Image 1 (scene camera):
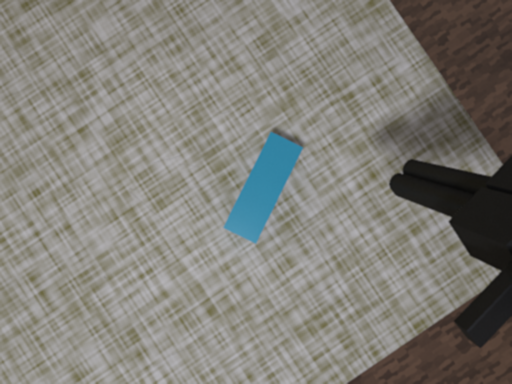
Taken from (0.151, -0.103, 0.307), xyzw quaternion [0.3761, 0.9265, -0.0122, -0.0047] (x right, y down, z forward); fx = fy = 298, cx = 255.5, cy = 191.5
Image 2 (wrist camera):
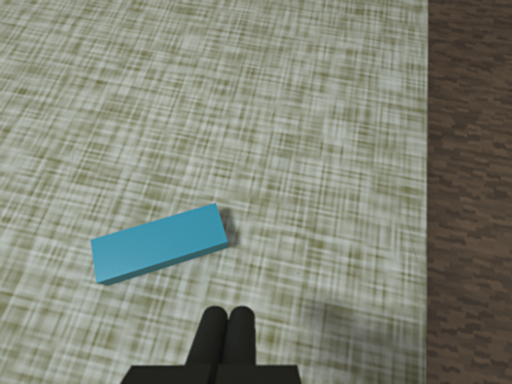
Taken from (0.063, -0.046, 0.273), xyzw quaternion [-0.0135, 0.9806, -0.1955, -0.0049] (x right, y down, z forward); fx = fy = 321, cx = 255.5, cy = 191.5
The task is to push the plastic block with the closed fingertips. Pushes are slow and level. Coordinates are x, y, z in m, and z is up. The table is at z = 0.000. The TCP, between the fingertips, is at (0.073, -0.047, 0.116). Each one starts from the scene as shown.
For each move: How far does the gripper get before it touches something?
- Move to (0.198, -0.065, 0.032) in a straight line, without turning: All the way
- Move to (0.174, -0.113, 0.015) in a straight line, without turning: About 0.144 m
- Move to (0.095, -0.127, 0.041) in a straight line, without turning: All the way
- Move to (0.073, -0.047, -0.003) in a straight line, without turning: About 0.114 m
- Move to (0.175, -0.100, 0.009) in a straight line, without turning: About 0.135 m
